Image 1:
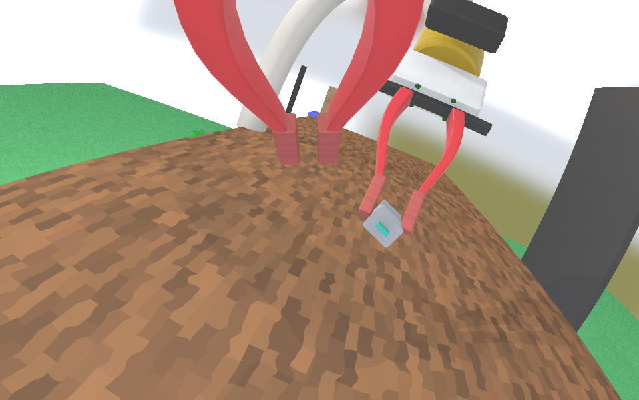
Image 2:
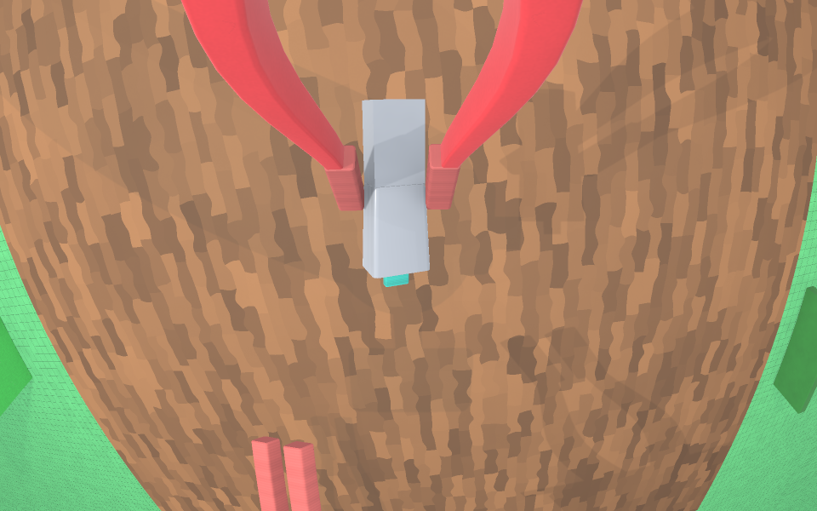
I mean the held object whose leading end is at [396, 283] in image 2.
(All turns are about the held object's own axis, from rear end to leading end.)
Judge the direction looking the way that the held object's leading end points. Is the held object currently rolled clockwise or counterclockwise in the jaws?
counterclockwise
